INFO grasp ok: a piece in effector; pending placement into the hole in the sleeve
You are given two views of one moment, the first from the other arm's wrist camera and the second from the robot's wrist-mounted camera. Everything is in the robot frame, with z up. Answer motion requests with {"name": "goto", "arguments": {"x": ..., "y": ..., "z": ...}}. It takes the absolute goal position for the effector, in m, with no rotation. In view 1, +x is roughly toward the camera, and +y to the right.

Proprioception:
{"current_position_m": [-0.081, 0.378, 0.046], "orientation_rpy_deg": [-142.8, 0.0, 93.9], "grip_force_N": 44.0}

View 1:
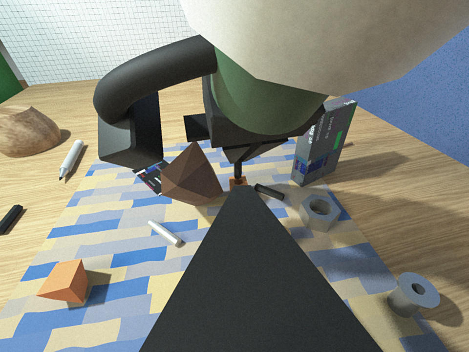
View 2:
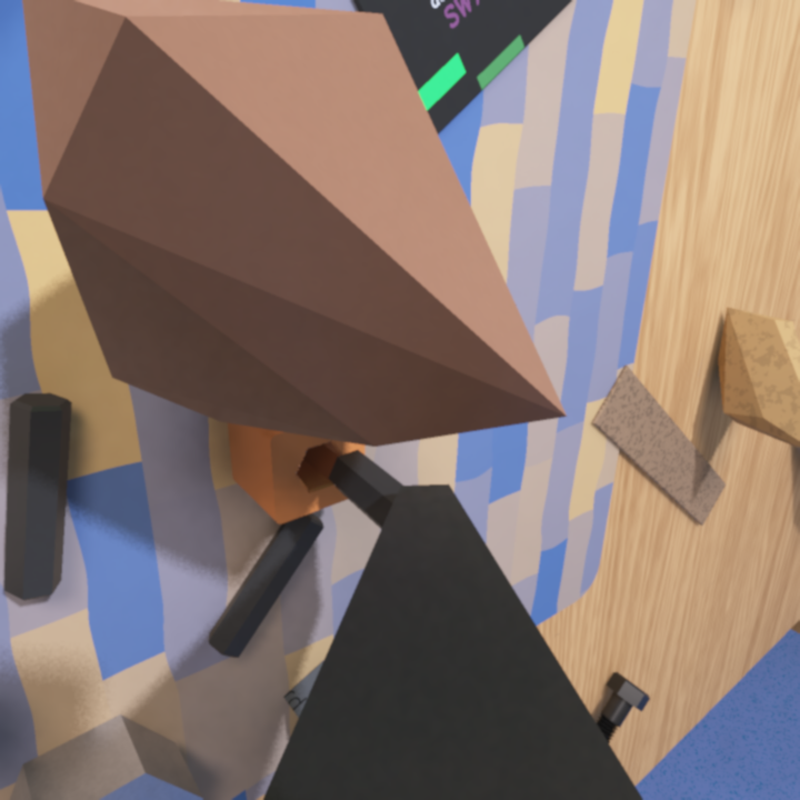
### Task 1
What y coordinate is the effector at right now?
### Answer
0.378 m
